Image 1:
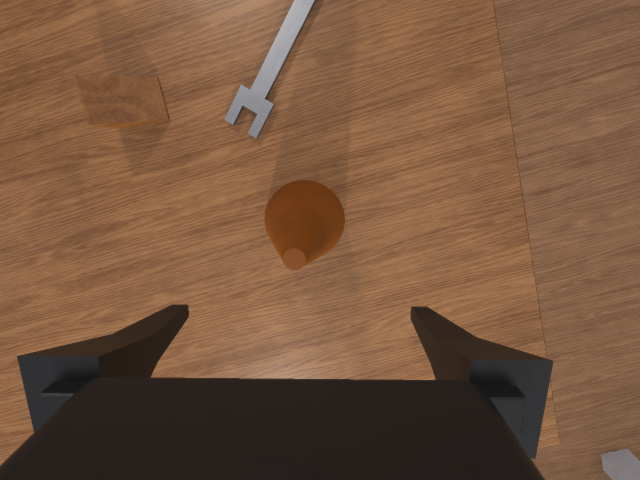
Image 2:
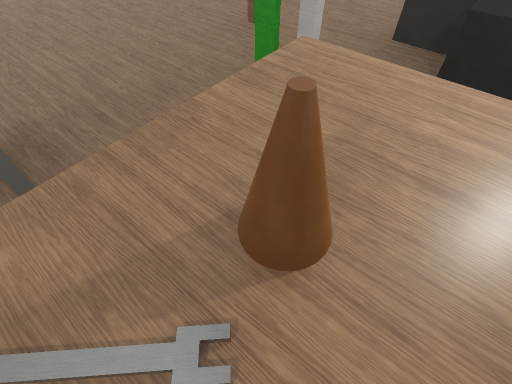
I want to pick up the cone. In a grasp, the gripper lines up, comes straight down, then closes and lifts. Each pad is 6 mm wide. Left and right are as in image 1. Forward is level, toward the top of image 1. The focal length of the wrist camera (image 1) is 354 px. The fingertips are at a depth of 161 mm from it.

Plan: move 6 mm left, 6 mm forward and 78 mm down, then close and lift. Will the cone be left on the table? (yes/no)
no
